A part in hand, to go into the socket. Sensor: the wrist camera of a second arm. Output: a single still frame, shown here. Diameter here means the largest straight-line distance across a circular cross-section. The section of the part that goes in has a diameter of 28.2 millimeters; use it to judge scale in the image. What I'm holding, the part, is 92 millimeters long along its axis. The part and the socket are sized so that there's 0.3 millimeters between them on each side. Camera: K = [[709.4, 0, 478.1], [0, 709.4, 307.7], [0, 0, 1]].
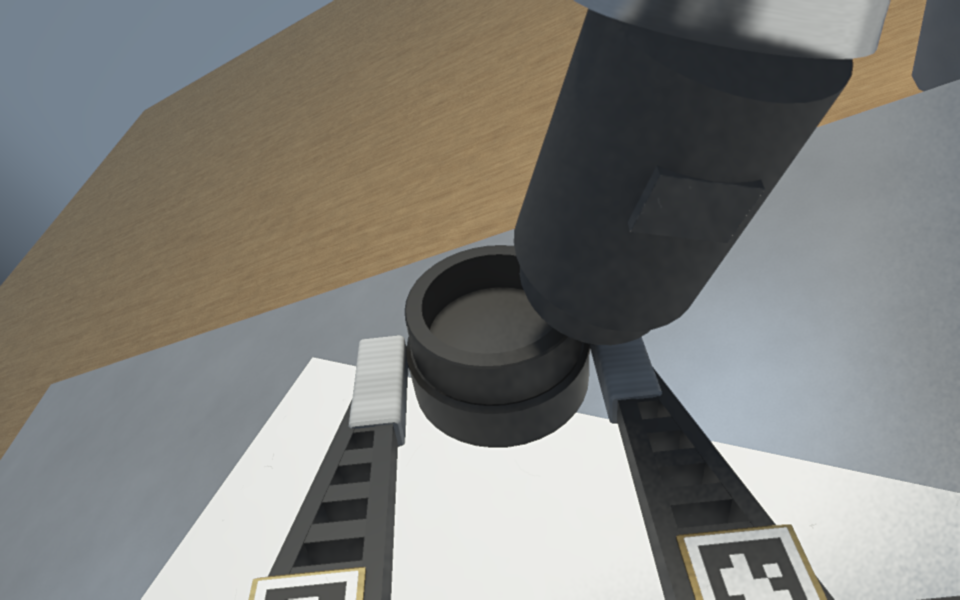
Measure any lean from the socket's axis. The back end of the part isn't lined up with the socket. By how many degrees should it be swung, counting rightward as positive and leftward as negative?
-17°
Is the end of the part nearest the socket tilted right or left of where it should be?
left
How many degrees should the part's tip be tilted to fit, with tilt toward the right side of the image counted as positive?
17°
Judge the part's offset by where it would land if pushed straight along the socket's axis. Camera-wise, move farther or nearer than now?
Farther
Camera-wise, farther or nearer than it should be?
Nearer
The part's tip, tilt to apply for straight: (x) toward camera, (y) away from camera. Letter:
x
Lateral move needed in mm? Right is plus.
-19.0 mm
